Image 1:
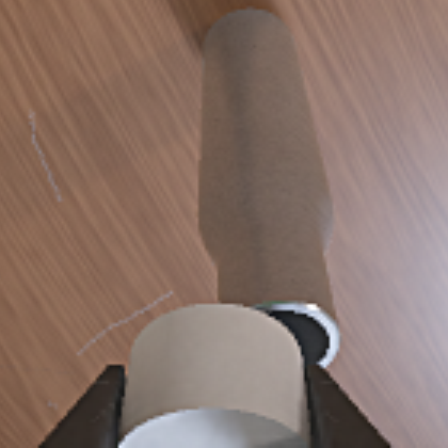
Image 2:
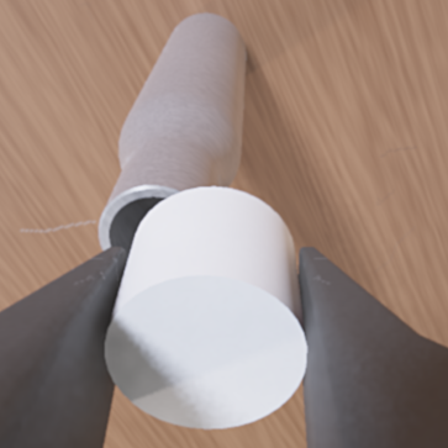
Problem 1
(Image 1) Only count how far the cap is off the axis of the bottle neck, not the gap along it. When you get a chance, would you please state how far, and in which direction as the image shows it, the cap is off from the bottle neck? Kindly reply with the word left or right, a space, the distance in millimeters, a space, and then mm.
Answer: left 8.2 mm
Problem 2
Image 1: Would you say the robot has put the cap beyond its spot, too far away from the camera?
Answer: No
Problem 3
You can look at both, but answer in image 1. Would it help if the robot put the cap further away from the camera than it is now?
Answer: Yes
